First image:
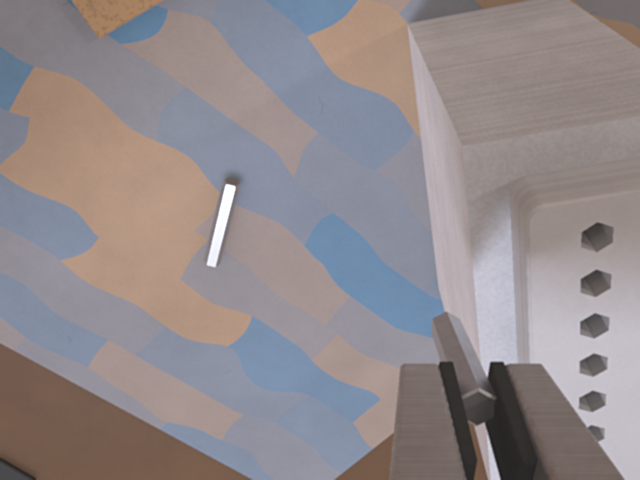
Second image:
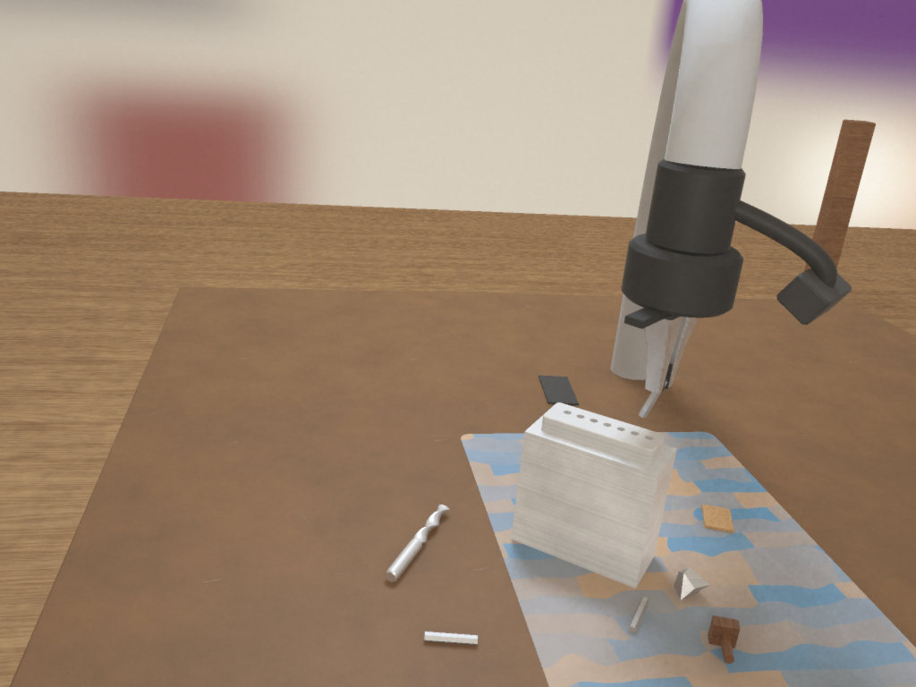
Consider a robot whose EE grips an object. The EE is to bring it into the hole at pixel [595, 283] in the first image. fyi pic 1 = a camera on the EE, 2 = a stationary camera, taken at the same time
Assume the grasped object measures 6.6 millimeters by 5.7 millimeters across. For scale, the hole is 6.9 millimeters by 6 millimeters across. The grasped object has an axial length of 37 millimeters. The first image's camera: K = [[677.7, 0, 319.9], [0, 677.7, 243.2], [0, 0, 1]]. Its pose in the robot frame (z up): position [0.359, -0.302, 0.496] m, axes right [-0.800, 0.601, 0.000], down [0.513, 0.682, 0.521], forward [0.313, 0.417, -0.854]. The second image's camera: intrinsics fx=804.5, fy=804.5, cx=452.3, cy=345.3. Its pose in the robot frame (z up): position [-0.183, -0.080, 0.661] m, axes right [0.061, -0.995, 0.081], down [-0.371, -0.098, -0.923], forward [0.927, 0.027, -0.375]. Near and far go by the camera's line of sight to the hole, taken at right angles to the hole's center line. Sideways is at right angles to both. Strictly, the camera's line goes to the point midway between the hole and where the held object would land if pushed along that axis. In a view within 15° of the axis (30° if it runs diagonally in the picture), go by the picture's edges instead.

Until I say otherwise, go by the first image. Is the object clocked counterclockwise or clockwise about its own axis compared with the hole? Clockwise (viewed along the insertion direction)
Clockwise

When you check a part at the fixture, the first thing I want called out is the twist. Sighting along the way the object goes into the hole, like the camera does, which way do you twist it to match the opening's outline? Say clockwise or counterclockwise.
counterclockwise

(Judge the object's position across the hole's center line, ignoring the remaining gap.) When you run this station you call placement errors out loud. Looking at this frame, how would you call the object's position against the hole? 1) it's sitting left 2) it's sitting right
1

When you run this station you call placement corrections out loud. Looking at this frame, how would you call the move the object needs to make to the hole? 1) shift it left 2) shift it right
2

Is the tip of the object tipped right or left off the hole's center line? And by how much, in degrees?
6° left

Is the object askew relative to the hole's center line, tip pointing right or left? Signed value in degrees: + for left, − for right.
6

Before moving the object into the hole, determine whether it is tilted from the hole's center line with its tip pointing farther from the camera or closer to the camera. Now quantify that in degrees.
17° farther

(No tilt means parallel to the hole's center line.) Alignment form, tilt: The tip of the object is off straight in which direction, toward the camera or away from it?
The tip is off straight by 17° away from the camera.
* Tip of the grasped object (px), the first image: (445, 325)
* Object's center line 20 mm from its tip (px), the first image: (460, 364)
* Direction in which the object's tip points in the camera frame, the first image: [0.04, -0.23, 0.97]
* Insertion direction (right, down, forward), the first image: [0.00, -0.52, 0.85]
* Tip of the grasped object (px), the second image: (641, 415)
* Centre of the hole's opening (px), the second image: (634, 433)
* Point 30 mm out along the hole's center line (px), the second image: (641, 397)
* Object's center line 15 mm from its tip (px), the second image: (650, 401)
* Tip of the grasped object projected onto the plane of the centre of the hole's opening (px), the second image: (641, 416)
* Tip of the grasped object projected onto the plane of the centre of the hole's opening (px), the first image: (444, 322)

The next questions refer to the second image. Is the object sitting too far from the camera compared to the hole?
Yes

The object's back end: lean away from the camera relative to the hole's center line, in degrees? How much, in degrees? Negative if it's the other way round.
-5
